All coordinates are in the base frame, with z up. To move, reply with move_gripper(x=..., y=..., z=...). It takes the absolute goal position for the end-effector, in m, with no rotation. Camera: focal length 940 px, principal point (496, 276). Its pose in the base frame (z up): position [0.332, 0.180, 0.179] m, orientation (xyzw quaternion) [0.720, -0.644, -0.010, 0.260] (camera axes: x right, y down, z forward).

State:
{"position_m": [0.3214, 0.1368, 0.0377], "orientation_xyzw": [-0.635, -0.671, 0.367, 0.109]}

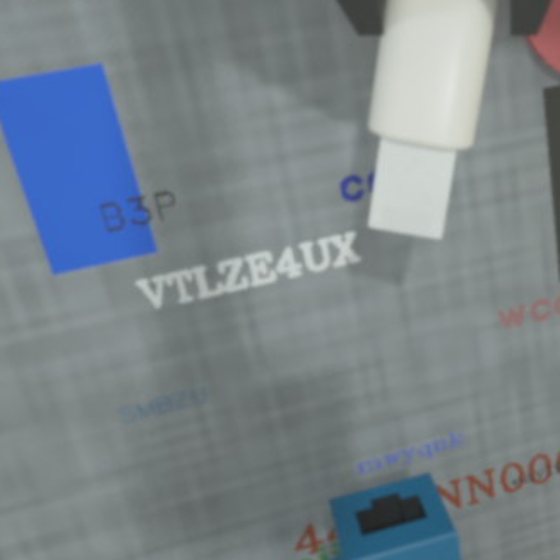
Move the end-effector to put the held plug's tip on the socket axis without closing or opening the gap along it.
move_gripper(x=0.3189, y=0.1462, z=0.0378)
